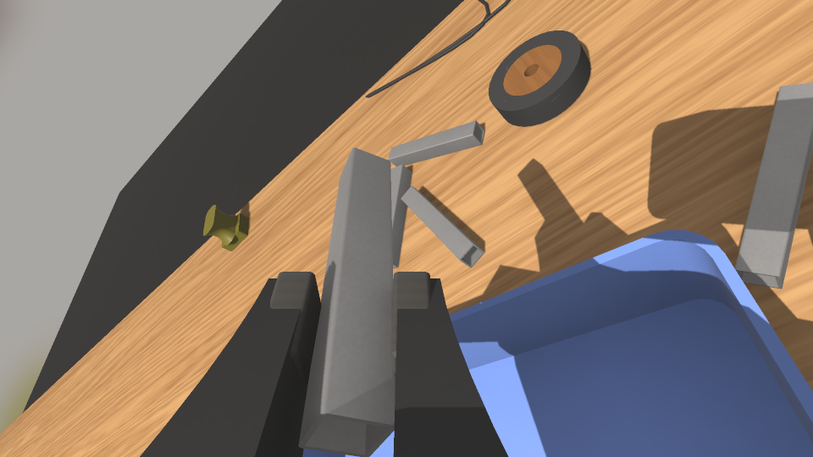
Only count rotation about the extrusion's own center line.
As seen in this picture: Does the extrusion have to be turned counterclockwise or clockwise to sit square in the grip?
counterclockwise
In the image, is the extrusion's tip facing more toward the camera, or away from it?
away
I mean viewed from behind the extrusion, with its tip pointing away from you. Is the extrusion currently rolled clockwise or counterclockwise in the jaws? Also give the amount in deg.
25.0° clockwise
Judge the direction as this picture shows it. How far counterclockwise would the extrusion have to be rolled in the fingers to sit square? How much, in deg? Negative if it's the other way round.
+25.0
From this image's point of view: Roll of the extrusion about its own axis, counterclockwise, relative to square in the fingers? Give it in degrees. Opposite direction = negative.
-25.0
